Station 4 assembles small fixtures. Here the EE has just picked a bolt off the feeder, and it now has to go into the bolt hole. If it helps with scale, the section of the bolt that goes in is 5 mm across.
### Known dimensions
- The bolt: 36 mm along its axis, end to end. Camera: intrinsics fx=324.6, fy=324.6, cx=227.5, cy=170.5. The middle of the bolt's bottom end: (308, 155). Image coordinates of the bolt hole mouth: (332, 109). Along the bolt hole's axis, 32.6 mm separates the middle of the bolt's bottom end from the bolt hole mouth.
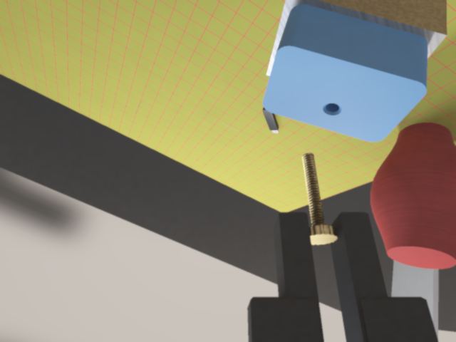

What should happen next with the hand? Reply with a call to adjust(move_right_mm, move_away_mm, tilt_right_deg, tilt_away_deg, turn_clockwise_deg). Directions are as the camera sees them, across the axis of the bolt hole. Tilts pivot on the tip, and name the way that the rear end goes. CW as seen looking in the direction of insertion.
adjust(6.0, 6.8, -17, 0, 0)
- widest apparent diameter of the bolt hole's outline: 14 px
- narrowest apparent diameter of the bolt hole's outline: 9 px
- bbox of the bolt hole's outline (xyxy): [325, 104, 339, 113]
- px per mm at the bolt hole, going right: 2.2
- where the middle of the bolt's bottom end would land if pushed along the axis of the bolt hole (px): (321, 97)
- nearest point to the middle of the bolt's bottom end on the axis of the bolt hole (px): (320, 166)
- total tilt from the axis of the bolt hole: 17°
